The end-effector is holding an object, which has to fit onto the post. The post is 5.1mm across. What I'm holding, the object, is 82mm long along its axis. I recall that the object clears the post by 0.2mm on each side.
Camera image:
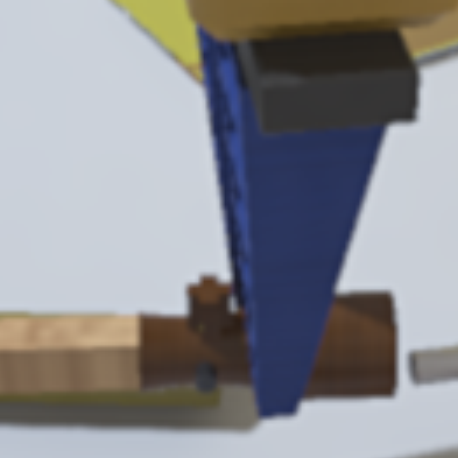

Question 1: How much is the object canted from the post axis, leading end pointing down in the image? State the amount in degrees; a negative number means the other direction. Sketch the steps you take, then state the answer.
Leading end at (393, 344)
50 mm back along its center line: (35, 355)
If it were straight, that would be at (35, 385)
The difference has a component of 30.7 px up in the image
At about 7.24 px/mm, that's 30.7 / 7.24 = 4.2 mm
Its tail end leans asin(4.2 / 50) = 5° that way, so its leading end points down in the image
Answer: 5
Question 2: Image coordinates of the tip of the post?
(410, 368)
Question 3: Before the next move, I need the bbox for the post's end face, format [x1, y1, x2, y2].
[406, 350, 414, 386]
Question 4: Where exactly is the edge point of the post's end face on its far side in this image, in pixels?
(407, 368)
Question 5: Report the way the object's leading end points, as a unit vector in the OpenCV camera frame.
[1.00, -0.03, 0.02]
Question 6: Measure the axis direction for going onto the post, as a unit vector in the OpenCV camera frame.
[0.99, -0.11, 0.10]
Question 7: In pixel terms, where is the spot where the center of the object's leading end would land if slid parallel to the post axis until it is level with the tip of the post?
(409, 342)
